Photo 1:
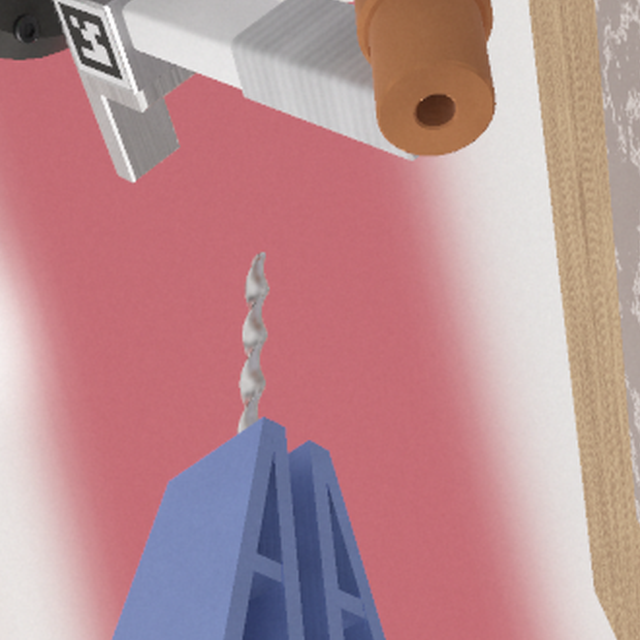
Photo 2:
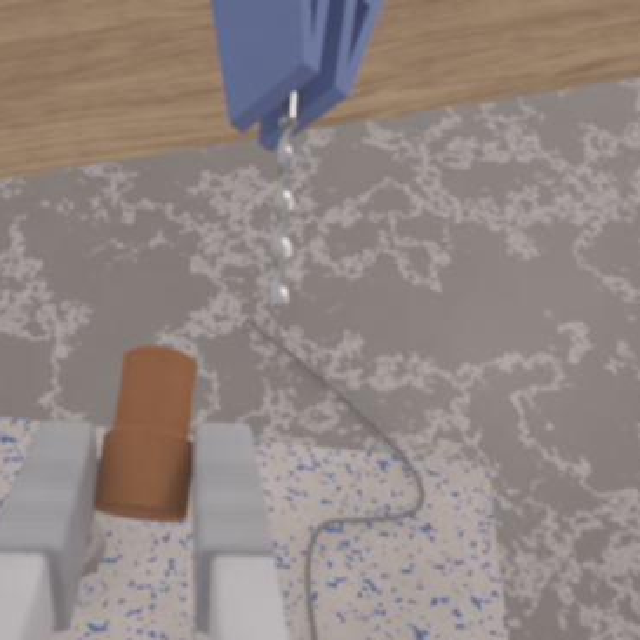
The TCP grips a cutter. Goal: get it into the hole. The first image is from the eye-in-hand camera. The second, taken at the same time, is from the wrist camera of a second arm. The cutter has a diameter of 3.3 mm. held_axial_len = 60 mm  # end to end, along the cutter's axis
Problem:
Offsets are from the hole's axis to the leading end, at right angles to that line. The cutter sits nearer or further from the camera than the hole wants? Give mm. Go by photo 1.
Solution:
Further, 22.2 mm.
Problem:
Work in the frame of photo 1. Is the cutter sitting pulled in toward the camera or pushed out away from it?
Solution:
Pushed out away from the camera, 22.2 mm.
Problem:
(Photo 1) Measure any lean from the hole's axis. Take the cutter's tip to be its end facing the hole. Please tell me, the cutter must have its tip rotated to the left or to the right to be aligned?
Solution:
To the left.
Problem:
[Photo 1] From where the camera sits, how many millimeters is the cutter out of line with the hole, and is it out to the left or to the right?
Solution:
23.9 mm, to the left
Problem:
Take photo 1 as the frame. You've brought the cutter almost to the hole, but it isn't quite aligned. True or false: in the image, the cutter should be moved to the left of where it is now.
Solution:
False
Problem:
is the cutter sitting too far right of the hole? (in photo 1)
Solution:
no
